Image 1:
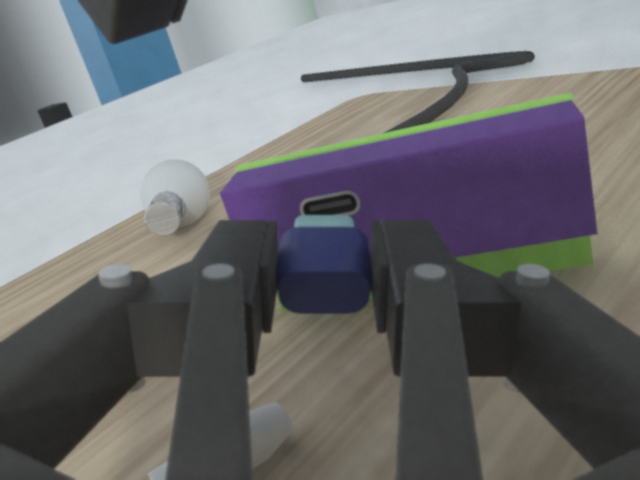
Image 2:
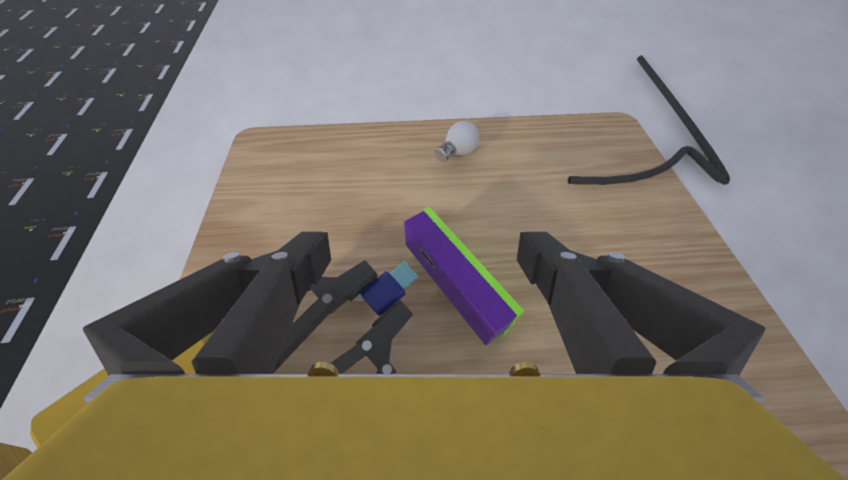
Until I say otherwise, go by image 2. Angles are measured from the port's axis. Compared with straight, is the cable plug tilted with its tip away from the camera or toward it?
It's tilted with its tip away from the camera.

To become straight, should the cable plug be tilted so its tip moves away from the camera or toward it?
It should be tilted so its tip moves toward the camera.

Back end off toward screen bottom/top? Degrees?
Toward screen bottom, 8.7°

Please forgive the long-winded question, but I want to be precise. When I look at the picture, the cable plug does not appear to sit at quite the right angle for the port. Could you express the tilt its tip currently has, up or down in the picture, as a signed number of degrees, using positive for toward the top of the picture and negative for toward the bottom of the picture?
+8.7°

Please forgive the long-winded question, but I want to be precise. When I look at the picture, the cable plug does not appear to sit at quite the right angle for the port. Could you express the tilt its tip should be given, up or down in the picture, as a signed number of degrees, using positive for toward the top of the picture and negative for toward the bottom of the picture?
-8.7°

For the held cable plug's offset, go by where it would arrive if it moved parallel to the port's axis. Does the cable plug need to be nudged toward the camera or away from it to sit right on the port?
Away from it

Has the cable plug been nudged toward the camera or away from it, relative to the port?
Toward it
